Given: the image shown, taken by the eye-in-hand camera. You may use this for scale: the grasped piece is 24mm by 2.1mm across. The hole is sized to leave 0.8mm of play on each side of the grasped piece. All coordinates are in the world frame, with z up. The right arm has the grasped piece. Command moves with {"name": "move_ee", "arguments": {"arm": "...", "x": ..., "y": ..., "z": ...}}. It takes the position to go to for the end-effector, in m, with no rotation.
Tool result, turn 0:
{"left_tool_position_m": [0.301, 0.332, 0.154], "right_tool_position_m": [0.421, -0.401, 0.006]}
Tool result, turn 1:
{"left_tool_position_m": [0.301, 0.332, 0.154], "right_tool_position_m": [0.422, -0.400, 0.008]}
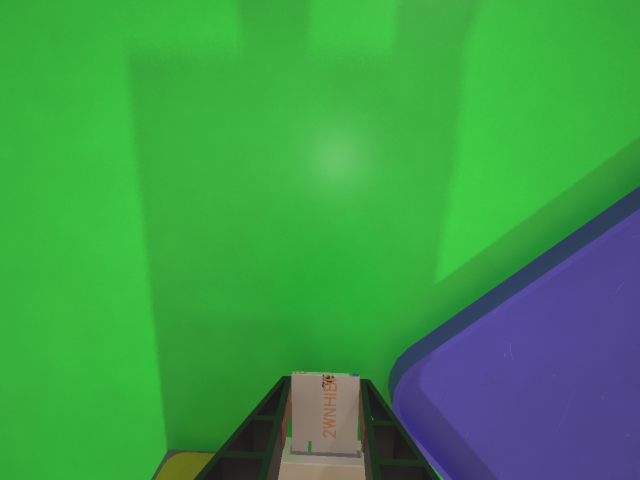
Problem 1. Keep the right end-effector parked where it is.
{"name": "move_ee", "arguments": {"arm": "right", "x": 0.422, "y": -0.400, "z": 0.008}}

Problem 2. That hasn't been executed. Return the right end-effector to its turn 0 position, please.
{"name": "move_ee", "arguments": {"arm": "right", "x": 0.421, "y": -0.401, "z": 0.006}}
